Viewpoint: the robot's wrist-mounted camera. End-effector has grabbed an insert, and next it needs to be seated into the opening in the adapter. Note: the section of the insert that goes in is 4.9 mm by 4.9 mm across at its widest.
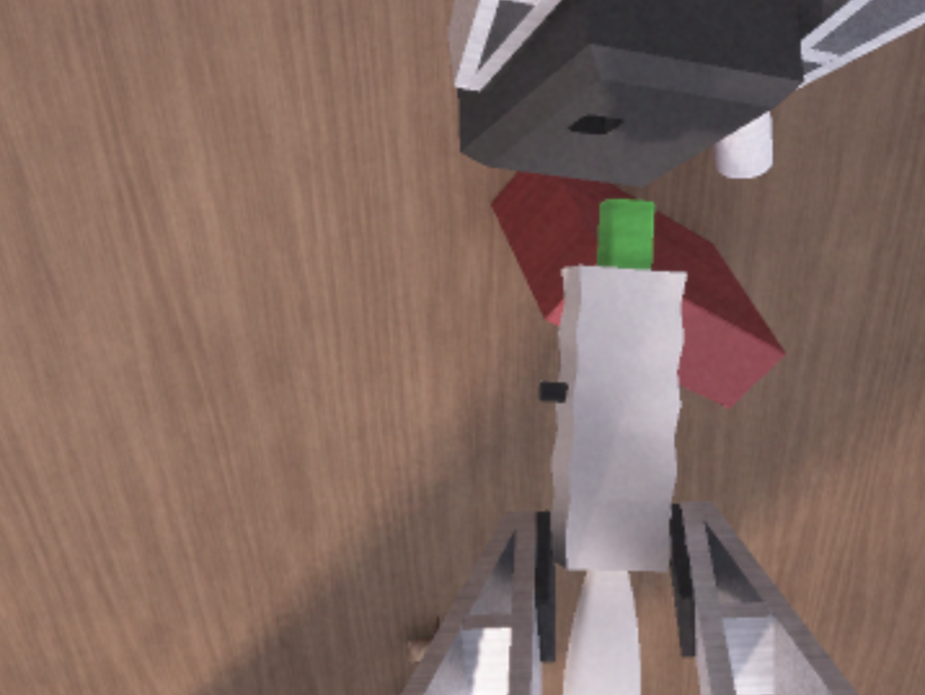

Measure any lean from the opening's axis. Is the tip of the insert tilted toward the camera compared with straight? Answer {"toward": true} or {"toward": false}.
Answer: {"toward": true}
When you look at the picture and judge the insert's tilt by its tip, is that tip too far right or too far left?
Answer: The tip is too far right.
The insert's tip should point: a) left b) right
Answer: a
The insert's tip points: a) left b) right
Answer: b
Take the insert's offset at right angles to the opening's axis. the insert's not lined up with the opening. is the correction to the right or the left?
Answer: to the left
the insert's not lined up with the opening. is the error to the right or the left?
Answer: to the right
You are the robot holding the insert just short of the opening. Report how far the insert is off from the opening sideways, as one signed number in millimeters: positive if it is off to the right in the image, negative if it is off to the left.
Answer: +3 mm
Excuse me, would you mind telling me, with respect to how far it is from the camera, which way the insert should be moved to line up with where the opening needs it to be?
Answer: Farther from the camera
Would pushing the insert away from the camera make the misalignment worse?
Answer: No
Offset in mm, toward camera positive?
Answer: 4 mm
